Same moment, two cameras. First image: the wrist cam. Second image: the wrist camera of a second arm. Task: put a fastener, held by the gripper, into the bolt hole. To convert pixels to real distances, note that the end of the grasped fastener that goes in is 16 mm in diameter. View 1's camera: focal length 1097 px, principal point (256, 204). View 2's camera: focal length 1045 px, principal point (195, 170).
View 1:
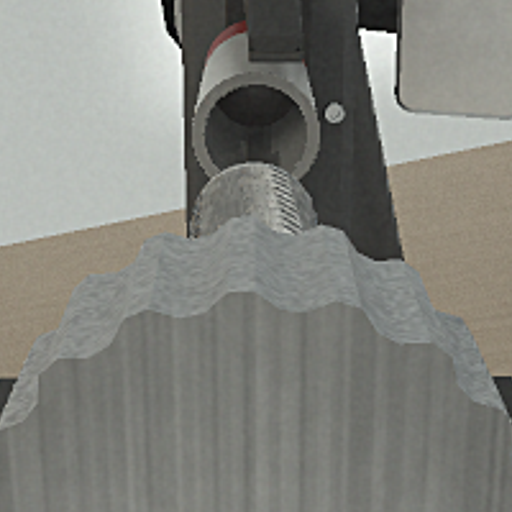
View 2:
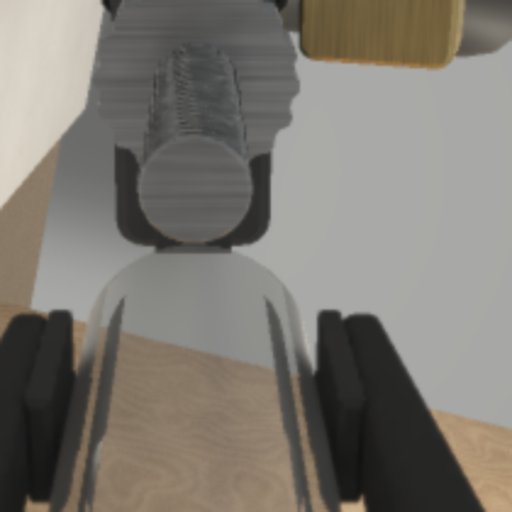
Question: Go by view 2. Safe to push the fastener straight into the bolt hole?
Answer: Yes. It's lined up and straight, so slide it straight in.

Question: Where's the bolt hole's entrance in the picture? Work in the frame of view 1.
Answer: (255, 135)

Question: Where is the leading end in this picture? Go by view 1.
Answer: (253, 219)

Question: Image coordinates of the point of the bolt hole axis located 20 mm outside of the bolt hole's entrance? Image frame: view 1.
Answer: (256, 169)

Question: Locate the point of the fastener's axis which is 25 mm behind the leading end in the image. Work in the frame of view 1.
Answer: (254, 295)

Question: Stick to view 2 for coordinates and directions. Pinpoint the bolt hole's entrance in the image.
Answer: (195, 346)

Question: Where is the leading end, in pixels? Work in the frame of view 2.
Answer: (195, 191)

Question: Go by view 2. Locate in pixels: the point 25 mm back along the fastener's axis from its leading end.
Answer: (195, 134)

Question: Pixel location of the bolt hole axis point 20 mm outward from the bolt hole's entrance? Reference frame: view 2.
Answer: (195, 259)

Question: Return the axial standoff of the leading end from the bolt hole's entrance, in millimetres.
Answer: 42.7

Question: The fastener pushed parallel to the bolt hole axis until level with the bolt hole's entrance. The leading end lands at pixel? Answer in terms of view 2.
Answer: (195, 349)

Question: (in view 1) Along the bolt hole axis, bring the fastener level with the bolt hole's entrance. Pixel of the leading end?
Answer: (253, 135)
